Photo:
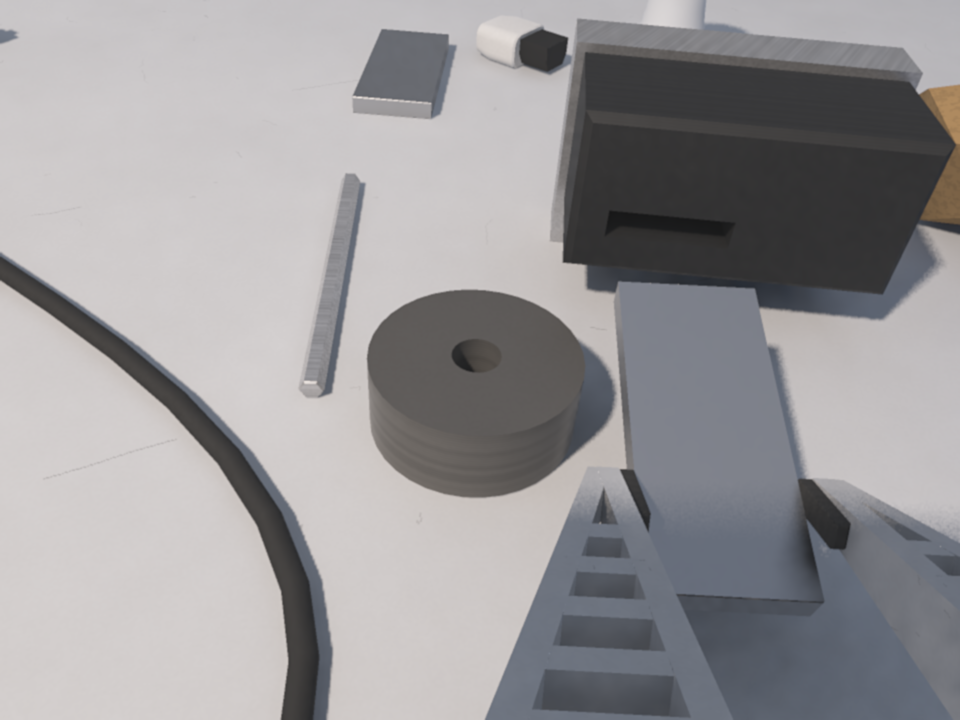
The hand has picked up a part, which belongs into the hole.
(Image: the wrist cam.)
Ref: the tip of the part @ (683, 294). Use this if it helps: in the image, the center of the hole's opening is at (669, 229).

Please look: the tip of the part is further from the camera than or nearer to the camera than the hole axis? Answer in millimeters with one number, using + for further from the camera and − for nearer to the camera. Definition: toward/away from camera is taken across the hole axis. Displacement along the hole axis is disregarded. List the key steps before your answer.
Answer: Leading end at (683, 294), hole at (669, 229)
Gap along the axis ≈ 24.0 mm
Pushed straight in, it lands at (672, 226)
Its miss has a component of 3.1 px nearer to the camera
Scale that way ≈ 3.98 px/mm
Offset = 3.1 / 3.98 = 0.8 mm
Final answer: -0.8
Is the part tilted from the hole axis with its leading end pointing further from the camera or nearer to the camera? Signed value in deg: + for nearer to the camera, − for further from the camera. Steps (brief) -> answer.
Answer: Leading end at (683, 294)
50 mm back along its center line: (719, 538)
If it were straight, that would be at (716, 504)
The difference has a component of 39.6 px further from the camera
At about 4.17 px/mm, that's 39.6 / 4.17 = 9.5 mm
Its rear end leans asin(9.5 / 50) = 11° that way, so its leading end points nearer to the camera
Final answer: 11
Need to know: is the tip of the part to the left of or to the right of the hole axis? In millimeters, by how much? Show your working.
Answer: Leading end at (683, 294), hole at (669, 229)
Gap along the axis ≈ 24.0 mm
Pushed straight in, it lands at (672, 226)
Its miss has a component of 3.8 px to the right
Scale that way ≈ 4.87 px/mm
Offset = 3.8 / 4.87 = 0.8 mm
Final answer: Right, 0.8 mm
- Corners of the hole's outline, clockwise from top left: (609, 210), (735, 222), (727, 248), (604, 236)
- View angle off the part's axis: 49°
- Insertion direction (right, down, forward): [0.09, -0.66, 0.74]
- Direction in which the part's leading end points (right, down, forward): [0.04, -0.79, 0.61]
